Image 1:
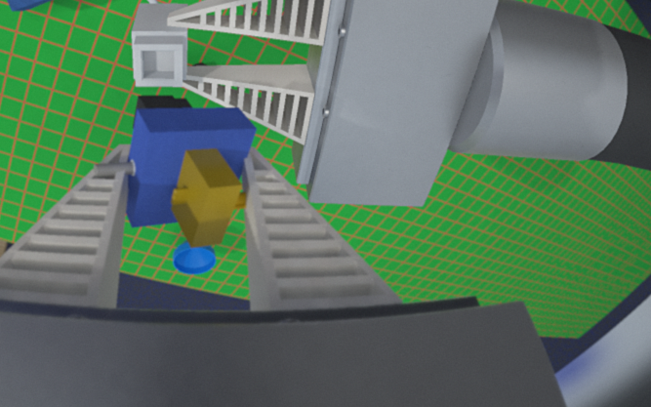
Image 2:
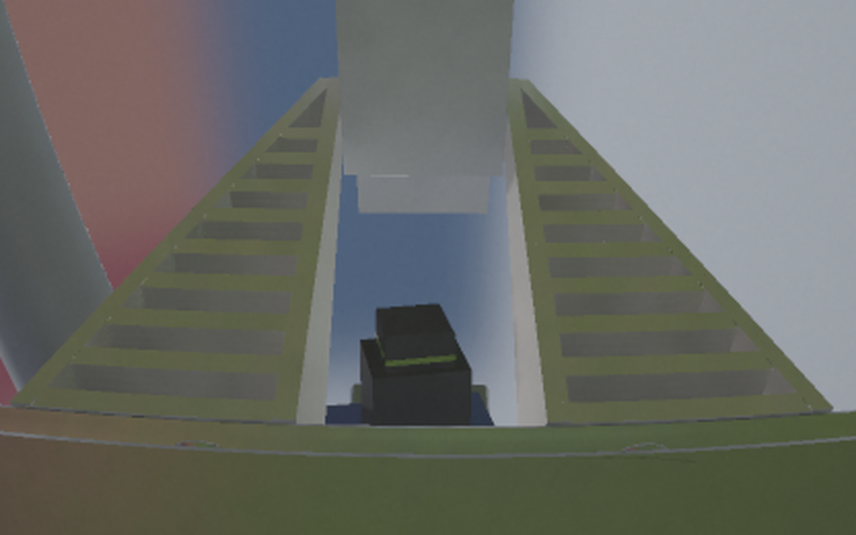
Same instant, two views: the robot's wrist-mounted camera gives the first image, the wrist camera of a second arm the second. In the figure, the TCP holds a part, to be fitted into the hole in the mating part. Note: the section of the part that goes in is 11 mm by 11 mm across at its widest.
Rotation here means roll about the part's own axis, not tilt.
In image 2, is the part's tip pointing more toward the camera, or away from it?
Toward
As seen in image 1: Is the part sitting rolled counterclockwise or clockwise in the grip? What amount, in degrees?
Clockwise, 11.8°
